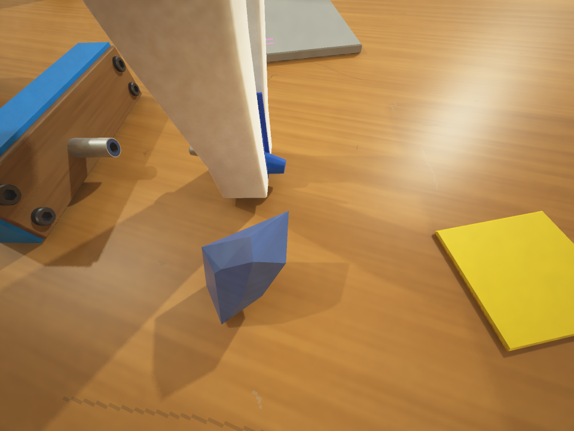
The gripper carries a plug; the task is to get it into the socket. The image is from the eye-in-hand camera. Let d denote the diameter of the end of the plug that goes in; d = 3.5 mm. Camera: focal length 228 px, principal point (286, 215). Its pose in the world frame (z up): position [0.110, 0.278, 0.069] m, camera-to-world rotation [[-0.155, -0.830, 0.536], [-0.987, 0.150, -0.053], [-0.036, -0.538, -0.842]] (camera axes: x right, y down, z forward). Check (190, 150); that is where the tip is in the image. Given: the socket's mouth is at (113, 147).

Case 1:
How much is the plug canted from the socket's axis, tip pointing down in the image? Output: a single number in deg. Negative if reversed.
-10

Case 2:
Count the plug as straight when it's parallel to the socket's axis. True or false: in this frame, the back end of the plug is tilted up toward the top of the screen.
False

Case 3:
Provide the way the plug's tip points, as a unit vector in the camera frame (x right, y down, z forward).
[-0.98, -0.17, 0.01]

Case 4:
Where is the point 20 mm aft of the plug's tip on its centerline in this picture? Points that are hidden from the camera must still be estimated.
(242, 159)

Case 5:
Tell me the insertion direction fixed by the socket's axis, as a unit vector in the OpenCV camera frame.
[-1.00, 0.00, 0.04]

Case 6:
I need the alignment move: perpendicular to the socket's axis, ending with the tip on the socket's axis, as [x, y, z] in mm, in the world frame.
[1.9, -0.4, -0.1]

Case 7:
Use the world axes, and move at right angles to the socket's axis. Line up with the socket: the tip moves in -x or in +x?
+x

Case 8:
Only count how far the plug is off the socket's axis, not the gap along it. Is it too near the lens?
Yes

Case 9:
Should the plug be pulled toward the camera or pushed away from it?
pushed

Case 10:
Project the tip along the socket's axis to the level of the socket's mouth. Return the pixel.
(111, 151)

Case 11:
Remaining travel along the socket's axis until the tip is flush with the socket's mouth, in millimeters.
31 mm
